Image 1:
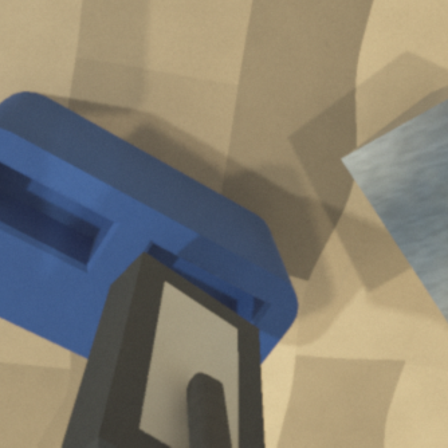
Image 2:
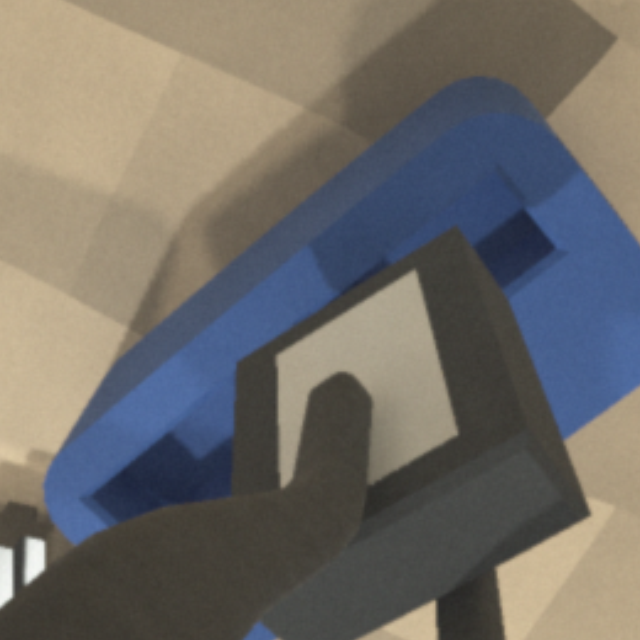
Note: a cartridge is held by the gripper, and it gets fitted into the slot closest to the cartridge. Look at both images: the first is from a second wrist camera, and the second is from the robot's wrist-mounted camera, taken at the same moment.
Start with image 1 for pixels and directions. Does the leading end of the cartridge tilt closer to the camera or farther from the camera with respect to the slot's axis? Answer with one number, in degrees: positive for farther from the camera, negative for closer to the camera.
-9
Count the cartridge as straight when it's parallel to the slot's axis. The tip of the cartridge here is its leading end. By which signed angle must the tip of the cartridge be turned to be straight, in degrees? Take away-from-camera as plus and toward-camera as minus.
+9°
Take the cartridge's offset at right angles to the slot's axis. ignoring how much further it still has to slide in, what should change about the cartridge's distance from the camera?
make it farther
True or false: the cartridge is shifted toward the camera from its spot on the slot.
True
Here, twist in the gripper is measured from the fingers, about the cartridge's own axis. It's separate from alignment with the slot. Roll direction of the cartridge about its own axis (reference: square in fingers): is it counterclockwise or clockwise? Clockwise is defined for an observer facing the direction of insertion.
clockwise
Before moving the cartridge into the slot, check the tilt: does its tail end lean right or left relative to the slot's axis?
left
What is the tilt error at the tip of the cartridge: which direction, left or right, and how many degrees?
Right, 8°
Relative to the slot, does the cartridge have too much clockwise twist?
Yes.
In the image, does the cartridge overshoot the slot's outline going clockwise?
Yes.
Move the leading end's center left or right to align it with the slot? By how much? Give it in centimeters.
right, 0.25 cm
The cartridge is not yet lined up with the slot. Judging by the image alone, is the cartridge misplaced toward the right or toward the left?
Toward the left
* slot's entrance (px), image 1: (196, 296)
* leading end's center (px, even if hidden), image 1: (185, 303)
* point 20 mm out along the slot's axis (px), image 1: (202, 357)
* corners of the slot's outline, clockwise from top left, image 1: (153, 245), (266, 305), (236, 344), (124, 287)
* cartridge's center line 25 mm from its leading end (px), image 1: (172, 415)
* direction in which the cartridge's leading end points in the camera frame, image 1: [0.10, -0.43, 0.90]
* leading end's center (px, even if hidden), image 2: (371, 327)
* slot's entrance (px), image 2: (429, 288)
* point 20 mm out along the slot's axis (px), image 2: (433, 349)
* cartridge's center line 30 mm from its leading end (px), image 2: (398, 494)
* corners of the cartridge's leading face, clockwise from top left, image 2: (247, 359), (452, 231), (496, 294), (296, 414)
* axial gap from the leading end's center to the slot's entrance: 1.14 cm
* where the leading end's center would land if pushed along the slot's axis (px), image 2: (373, 294)
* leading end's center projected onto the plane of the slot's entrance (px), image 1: (183, 272)
